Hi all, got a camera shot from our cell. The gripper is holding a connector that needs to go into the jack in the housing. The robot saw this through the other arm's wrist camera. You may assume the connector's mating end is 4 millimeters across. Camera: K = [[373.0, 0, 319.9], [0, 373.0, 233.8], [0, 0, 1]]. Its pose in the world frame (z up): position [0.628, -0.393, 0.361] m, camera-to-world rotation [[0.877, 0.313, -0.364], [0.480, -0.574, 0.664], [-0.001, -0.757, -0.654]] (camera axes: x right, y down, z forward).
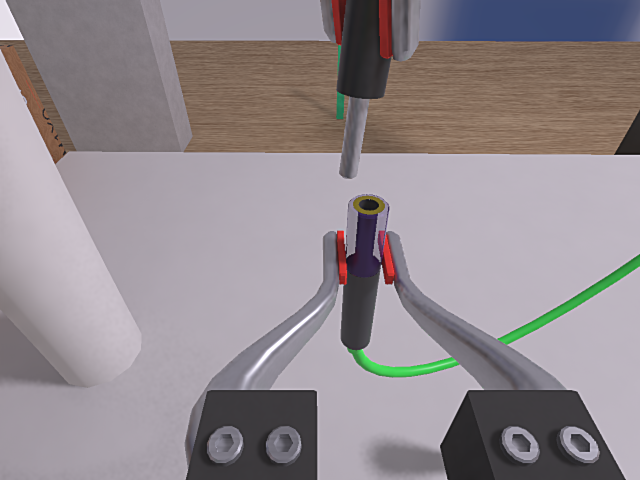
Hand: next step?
Swing the connector's rear end 5° left and 5° towards the camera, pivoting on its tip. Shift the connector 5.2 mm right and 0.7 mm towards the camera. Then slide it straight in.
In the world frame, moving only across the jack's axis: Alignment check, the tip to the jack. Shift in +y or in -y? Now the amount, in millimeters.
1.3 mm +y
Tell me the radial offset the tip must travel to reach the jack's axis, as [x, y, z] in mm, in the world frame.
[5.1, 1.3, 0.0]
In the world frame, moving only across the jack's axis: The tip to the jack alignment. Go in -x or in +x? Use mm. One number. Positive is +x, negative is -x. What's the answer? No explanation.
5.1
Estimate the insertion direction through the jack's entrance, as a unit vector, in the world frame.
[0.01, -0.01, -1.00]
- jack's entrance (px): (368, 204)
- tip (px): (347, 176)
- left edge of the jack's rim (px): (358, 204)
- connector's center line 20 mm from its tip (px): (361, 81)
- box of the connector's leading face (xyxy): [341, 173, 353, 179]
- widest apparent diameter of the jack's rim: 20 px
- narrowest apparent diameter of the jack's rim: 12 px
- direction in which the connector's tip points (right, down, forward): [-0.09, 0.81, 0.58]
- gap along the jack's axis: 6.8 mm
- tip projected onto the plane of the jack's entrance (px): (346, 201)
